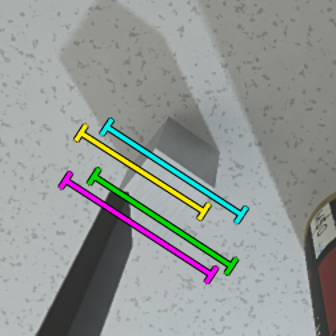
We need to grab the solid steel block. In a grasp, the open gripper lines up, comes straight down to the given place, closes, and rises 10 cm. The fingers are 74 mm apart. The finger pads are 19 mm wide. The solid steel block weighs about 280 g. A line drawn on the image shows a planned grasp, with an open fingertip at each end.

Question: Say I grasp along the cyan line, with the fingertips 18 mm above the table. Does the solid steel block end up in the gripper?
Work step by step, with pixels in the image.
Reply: Open fingertips: (106, 126) and (241, 214)
Way in: clear.
The fingers overlap it by 15 mm from their tips.
Width at the pads: 30 mm
Once gripped, the pads press on it head-on.
Weight: about 280 g
Center of mass: (167, 178), 6 mm horizontally from the middle of where it's gripped
The pads can hold that.
Answer: Yes.
